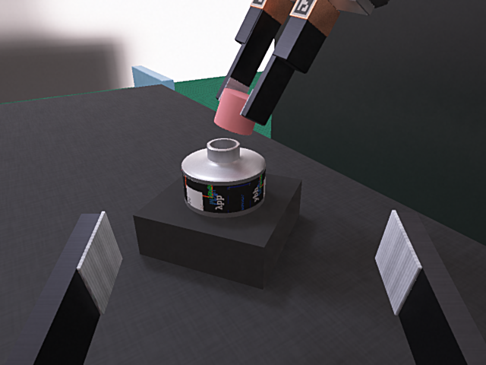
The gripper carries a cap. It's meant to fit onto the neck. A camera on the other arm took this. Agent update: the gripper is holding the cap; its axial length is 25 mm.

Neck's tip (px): (223, 144)
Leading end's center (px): (232, 127)
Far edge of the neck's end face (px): (223, 138)
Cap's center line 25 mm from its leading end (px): (243, 95)
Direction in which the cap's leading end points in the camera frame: [-0.33, 0.88, 0.35]
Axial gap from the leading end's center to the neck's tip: 11.4 mm
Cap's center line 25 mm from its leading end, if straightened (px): (232, 94)
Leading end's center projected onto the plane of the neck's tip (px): (233, 141)
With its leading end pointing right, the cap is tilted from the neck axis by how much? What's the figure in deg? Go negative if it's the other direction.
-19.6
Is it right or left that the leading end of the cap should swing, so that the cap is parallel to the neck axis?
Right
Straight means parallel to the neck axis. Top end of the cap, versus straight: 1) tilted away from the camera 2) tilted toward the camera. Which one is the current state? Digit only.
1
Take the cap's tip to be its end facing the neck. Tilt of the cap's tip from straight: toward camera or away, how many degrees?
Toward, 4.7°
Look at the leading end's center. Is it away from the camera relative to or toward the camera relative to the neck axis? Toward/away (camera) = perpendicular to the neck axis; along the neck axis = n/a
Away
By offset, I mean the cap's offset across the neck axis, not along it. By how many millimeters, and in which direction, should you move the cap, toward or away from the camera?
4.7 mm toward the camera
